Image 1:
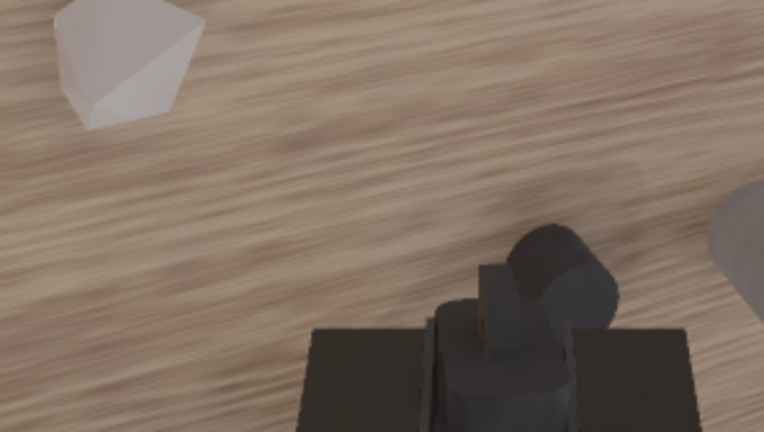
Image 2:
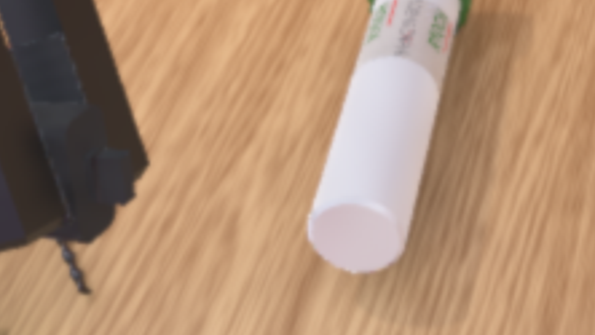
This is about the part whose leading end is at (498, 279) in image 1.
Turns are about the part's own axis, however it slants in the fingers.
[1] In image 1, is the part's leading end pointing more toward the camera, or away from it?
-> Toward
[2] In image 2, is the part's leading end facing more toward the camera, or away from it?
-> Toward
